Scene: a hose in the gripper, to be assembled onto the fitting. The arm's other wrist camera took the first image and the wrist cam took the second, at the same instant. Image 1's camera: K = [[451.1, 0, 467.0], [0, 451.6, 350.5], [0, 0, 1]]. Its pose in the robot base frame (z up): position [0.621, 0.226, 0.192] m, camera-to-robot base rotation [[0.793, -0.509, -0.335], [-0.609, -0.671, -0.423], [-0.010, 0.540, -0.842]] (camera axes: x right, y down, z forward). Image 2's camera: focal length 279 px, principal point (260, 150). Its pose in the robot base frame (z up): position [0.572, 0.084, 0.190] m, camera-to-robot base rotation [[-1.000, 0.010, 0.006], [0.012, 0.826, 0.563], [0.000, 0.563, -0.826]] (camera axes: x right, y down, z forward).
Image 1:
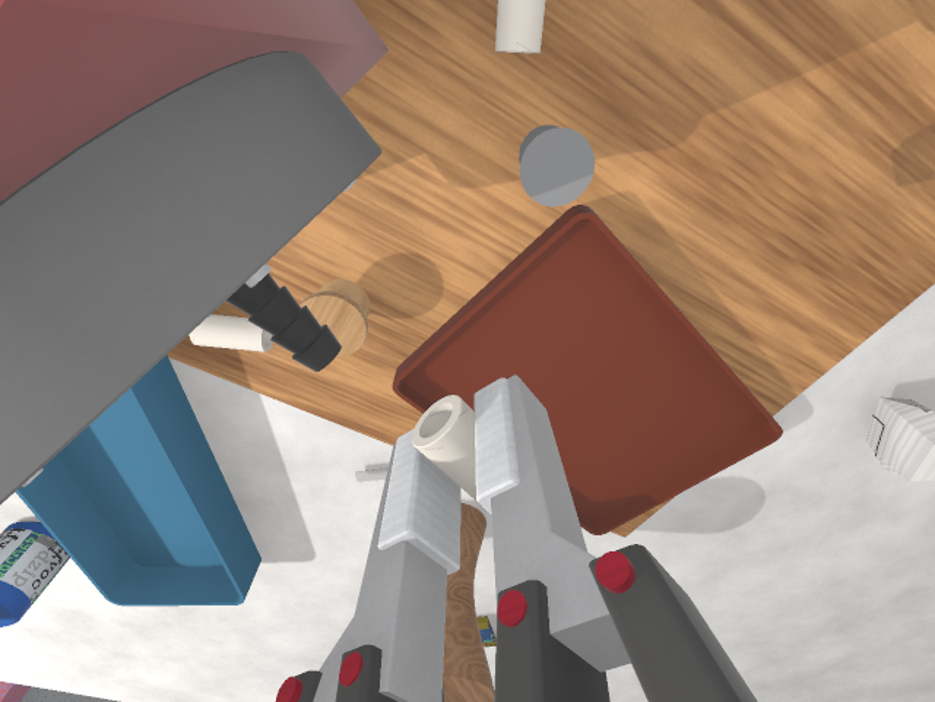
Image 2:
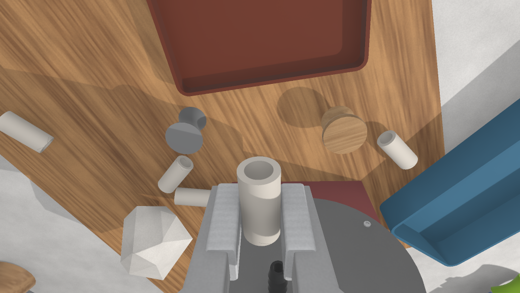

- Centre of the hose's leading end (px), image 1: (435, 419)
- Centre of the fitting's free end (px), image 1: (328, 358)
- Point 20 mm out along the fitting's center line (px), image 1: (392, 416)
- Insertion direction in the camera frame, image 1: [-0.61, -0.67, -0.42]
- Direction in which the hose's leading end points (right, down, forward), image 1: [-0.63, -0.68, -0.39]
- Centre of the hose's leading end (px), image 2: (261, 230)
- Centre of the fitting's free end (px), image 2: (278, 267)
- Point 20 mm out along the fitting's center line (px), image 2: (279, 240)
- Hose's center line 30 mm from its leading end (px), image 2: (259, 175)
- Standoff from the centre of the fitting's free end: 26.7 mm
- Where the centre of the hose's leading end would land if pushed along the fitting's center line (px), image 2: (262, 268)
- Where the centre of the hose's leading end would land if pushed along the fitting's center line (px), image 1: (352, 341)
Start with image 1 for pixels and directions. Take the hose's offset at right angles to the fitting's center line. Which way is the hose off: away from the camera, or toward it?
toward
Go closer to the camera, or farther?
Farther.
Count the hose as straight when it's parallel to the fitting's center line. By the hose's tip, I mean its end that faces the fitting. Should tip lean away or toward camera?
toward
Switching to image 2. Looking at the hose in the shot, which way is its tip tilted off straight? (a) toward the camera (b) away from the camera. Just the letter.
b
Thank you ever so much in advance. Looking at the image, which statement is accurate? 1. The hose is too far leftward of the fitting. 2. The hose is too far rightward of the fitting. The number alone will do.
1
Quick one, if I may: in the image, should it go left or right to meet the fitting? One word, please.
right
